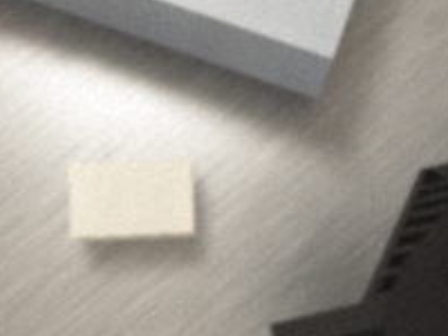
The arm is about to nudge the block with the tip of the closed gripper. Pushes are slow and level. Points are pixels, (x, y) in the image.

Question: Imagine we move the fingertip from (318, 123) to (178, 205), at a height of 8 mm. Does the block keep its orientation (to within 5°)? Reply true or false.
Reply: false
